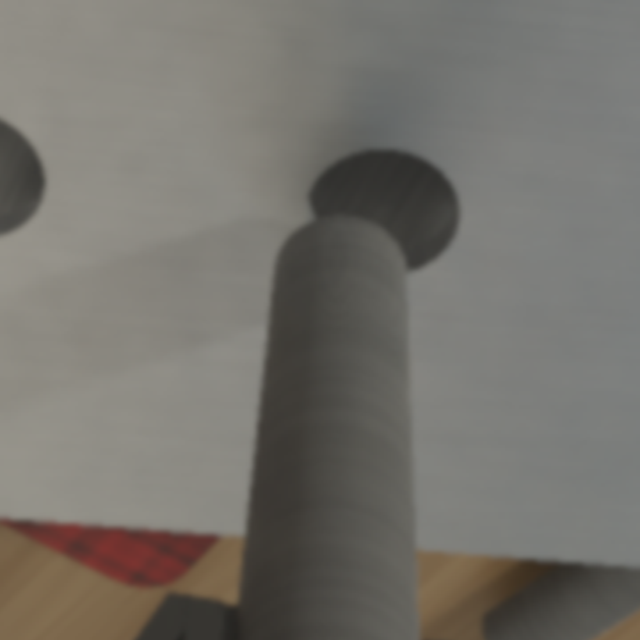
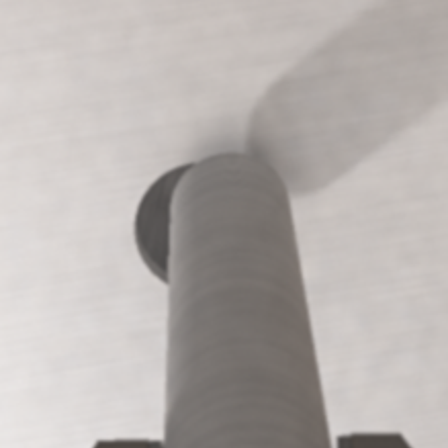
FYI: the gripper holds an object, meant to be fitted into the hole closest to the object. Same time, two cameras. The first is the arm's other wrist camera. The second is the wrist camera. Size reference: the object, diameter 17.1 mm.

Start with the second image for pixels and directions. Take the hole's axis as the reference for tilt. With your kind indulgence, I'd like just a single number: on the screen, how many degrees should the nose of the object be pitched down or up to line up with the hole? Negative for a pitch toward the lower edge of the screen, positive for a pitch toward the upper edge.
-7°

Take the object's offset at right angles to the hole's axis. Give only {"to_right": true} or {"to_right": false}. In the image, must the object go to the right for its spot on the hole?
{"to_right": false}

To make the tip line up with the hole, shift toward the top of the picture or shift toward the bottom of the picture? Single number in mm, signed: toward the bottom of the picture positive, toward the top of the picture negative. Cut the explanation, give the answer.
5

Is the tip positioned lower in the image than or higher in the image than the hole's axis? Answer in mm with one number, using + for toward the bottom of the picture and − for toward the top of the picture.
-5

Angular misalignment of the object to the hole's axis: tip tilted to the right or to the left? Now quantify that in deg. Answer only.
left, 1 degree

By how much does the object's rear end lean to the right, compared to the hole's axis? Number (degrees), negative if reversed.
1

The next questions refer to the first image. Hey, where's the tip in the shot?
(340, 274)

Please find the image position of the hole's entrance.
(382, 214)

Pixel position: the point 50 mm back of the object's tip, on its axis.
(331, 520)

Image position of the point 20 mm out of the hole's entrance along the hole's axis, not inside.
(381, 308)

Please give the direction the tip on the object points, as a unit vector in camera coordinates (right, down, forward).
[-0.03, -0.46, 0.89]

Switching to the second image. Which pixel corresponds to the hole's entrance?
(202, 228)

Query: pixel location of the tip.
(230, 208)

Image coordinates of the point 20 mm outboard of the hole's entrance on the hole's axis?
(200, 268)

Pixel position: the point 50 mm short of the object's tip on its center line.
(242, 375)

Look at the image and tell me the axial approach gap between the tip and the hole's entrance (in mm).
8 mm

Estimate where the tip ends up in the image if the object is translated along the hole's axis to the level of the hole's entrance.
(230, 194)

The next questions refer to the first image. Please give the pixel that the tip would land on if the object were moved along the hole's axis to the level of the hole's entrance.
(342, 238)

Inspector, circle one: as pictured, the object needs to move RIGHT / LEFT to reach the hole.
Right

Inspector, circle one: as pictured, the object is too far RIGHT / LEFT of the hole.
Left
